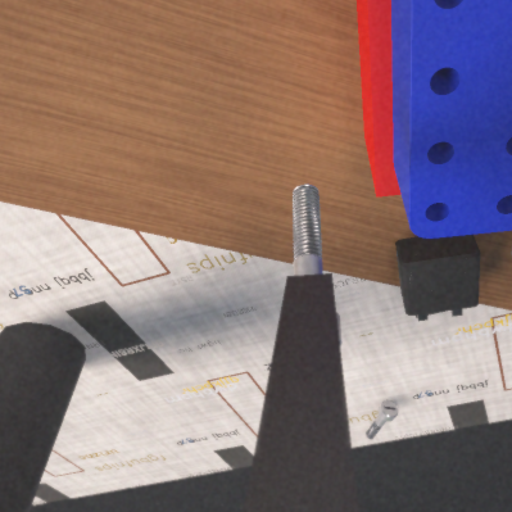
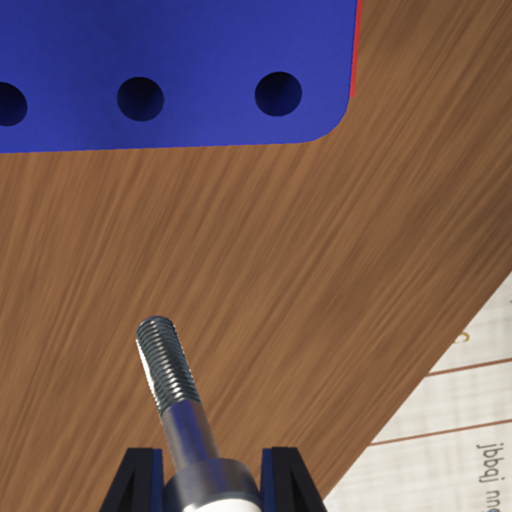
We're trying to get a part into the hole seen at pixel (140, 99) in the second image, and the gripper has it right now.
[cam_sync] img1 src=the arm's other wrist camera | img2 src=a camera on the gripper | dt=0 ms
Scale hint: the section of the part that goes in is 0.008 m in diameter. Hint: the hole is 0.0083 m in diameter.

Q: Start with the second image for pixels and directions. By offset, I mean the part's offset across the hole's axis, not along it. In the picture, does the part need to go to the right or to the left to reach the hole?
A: It needs to go to the left.
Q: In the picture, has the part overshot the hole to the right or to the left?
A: It has overshot to the right.
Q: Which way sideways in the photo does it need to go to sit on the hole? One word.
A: left
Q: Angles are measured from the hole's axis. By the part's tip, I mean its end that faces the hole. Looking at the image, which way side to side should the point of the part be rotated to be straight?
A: Right
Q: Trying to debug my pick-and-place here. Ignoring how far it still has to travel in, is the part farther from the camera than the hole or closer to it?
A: Farther
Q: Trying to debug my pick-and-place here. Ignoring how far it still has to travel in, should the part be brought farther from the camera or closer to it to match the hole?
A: Closer
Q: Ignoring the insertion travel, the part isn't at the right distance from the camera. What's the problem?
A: It's too far from the camera.
